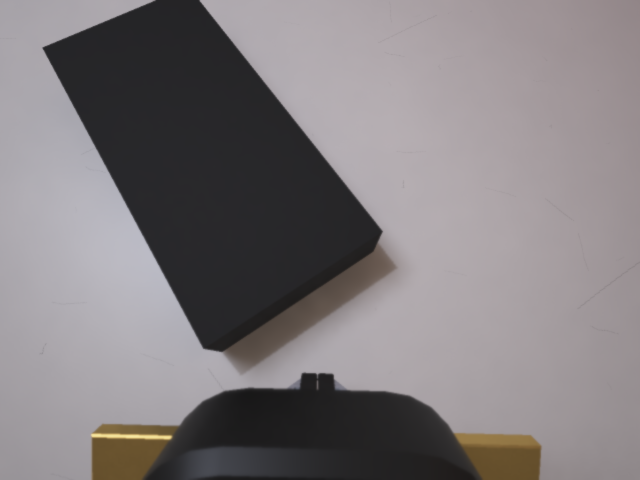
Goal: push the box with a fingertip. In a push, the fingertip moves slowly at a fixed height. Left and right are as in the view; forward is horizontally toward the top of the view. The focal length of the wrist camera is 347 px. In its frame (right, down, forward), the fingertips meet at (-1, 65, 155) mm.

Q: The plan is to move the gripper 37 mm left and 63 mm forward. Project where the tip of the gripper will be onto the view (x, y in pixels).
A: (246, 251)

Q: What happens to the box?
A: It slides along with almost no turn.

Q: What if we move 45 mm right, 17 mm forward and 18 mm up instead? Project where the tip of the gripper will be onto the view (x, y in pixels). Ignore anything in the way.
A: (425, 342)

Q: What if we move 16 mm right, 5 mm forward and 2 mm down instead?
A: (353, 372)

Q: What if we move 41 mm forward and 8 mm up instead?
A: (317, 290)

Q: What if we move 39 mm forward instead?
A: (317, 296)
